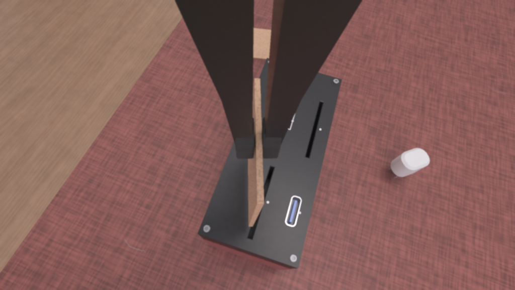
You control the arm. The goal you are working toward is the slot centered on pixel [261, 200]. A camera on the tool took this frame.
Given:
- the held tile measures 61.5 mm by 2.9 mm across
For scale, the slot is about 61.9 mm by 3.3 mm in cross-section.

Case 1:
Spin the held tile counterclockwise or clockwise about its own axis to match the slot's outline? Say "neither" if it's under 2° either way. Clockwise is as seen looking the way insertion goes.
Clockwise
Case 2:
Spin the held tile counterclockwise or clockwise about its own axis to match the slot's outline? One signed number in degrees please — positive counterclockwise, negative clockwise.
-19
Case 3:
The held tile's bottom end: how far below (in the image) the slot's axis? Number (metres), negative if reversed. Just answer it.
-0.007
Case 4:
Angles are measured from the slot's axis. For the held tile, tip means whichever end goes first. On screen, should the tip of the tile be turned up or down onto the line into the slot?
down
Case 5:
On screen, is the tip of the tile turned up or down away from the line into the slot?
up
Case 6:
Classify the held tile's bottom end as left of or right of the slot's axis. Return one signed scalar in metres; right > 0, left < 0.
-0.010
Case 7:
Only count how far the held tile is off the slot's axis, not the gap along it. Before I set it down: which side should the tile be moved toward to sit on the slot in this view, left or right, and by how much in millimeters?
Right, 10 millimeters
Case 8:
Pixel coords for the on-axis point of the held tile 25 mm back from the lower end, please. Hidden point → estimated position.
x=251, y=175
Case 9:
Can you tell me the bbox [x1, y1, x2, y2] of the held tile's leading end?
[247, 146, 252, 226]
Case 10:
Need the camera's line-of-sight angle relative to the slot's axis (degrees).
14
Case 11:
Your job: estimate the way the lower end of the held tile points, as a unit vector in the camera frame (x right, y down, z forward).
[-0.07, 0.38, 0.92]
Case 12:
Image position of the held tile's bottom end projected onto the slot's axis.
x=263, y=194
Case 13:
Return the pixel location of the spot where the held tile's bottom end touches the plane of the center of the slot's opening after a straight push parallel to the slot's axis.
x=249, y=191
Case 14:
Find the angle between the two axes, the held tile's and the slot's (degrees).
2
